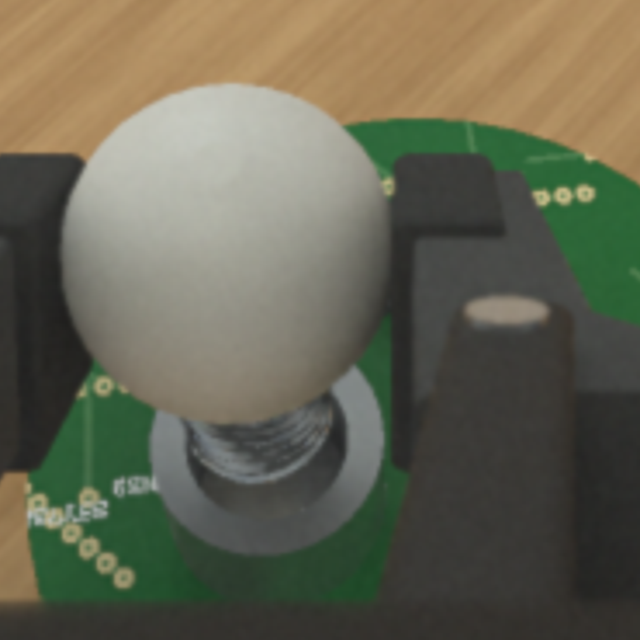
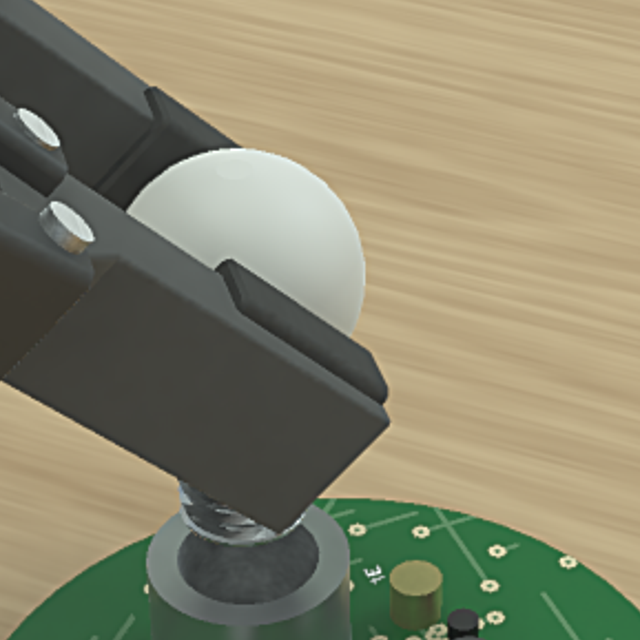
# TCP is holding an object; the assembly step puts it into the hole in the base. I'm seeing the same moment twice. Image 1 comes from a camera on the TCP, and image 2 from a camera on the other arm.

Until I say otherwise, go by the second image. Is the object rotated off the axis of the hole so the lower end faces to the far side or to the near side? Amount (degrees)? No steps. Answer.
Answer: 0 deg
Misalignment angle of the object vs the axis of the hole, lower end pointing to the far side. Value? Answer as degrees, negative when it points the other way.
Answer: 0
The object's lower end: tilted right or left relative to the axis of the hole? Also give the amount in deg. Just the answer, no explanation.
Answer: 0 deg
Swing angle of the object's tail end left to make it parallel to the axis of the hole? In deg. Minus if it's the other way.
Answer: 0
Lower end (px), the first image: (258, 412)
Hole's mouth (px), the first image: (267, 439)
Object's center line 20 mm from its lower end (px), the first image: (240, 310)
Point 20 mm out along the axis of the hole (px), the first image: (251, 345)
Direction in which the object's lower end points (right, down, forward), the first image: [0.00, 0.60, 0.80]
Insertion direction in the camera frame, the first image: [0.00, 0.59, 0.80]
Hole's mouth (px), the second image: (248, 556)
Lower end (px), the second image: (244, 507)
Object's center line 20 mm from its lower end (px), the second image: (239, 356)
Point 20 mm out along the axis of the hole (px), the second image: (243, 408)
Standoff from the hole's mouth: 6.5 mm
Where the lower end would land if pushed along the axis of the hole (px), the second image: (245, 554)
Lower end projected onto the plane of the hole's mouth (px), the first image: (263, 441)
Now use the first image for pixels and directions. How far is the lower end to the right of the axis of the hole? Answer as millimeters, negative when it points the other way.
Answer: -0.4
